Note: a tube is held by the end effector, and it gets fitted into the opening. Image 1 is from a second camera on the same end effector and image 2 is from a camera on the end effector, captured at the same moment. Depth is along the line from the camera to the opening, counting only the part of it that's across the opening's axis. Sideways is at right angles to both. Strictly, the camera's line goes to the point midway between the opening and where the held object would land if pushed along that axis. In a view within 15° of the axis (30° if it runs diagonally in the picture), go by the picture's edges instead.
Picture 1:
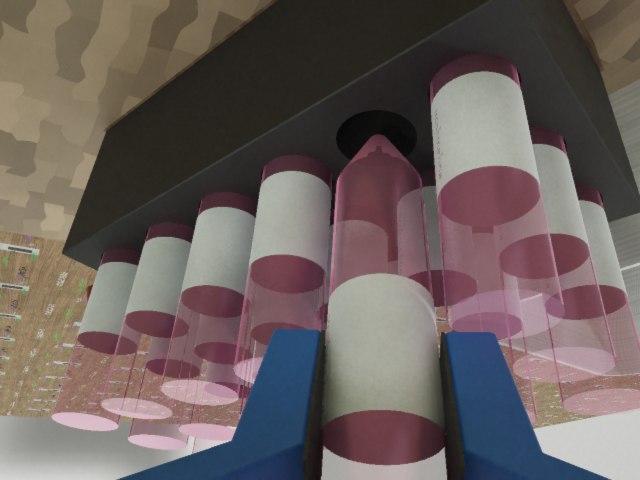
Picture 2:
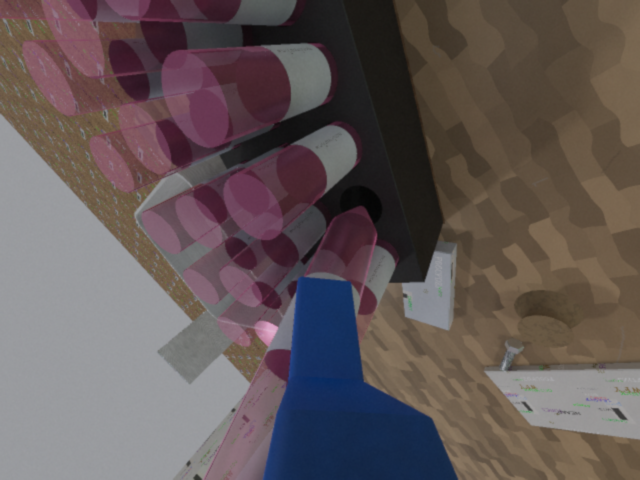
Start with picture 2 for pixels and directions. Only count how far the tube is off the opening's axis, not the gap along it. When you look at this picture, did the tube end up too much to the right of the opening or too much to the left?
right
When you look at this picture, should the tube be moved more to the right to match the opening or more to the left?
left
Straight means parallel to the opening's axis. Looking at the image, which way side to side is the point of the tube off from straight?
Left
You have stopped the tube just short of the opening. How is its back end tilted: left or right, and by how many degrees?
Right, 10°
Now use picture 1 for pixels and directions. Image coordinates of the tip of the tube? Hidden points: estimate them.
(378,142)
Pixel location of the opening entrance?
(376,139)
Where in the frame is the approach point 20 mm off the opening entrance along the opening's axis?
(376,201)
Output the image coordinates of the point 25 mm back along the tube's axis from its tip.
(379,209)
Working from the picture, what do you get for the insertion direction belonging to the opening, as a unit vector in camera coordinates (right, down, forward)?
[0.06, -0.83, 0.55]
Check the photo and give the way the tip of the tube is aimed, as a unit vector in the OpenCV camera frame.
[0.06, -0.72, 0.69]
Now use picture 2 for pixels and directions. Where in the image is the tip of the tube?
(360,210)
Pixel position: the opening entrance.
(360,207)
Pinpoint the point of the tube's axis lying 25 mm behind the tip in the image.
(348,243)
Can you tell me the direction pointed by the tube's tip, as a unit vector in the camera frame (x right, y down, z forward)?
[0.29, -0.63, 0.72]
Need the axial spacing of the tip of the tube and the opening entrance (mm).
2.0 mm
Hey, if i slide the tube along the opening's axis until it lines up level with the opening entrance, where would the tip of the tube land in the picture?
(362,208)
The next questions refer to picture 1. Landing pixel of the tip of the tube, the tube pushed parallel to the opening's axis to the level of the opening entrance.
(378,136)
